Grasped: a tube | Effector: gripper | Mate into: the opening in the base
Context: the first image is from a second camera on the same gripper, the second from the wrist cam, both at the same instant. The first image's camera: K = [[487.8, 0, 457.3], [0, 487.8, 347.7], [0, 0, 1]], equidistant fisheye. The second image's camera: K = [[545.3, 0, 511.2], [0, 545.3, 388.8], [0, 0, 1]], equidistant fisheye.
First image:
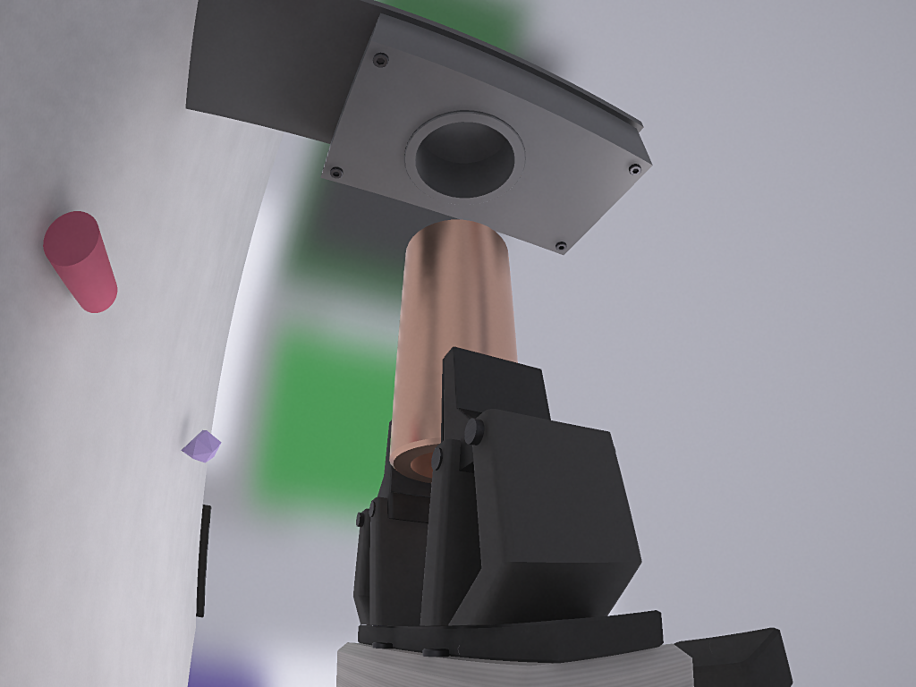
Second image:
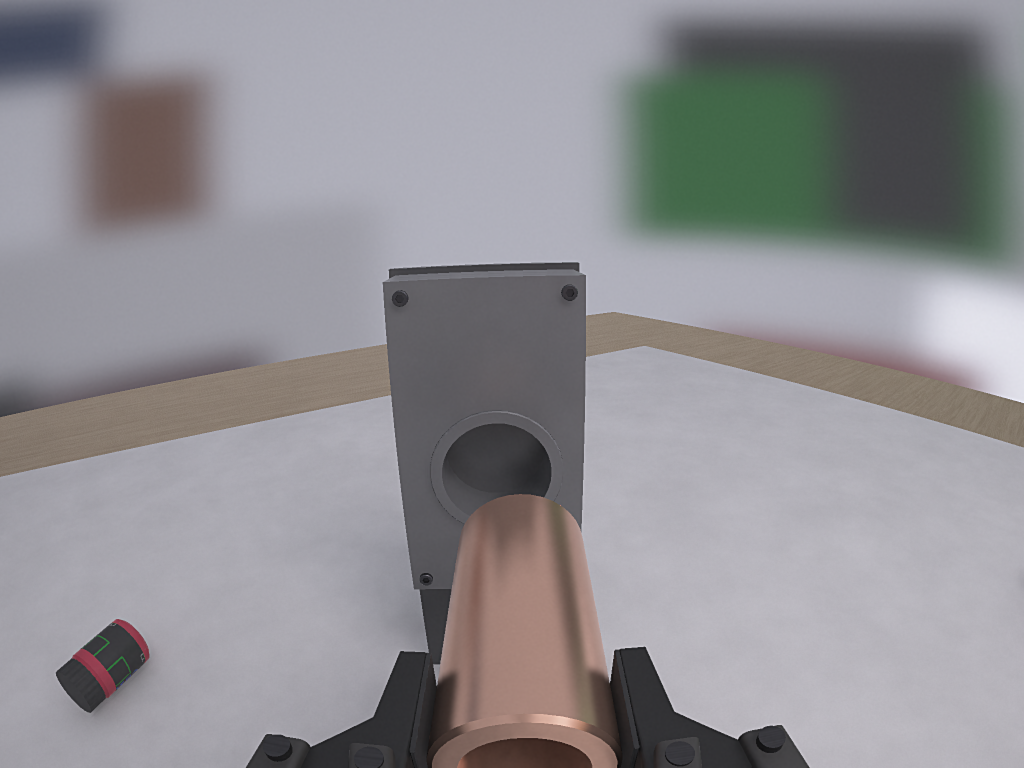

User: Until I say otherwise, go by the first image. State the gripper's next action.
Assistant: Tilt the tube's tail end 4 degrees away from the camera, pivoting on its tip. Shift the tube 3 mm right and 4 mm towards the camera. Then push it straight in.
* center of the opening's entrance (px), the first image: (465, 162)
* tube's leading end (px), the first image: (457, 257)
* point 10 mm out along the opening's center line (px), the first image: (465, 178)
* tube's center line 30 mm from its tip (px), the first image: (457, 331)
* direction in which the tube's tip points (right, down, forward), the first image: [0.00, -0.84, 0.55]
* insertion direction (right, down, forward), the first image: [0.00, -0.87, 0.49]
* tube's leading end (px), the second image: (521, 547)
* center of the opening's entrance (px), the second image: (496, 474)
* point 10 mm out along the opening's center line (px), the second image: (497, 487)
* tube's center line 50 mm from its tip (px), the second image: (523, 686)
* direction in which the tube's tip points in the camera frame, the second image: [0.00, -0.32, 0.95]
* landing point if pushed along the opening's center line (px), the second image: (512, 476)
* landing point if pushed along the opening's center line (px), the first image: (456, 171)
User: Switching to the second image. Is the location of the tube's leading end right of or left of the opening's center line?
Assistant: right
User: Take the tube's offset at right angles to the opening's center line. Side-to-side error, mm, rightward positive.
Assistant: 5 mm
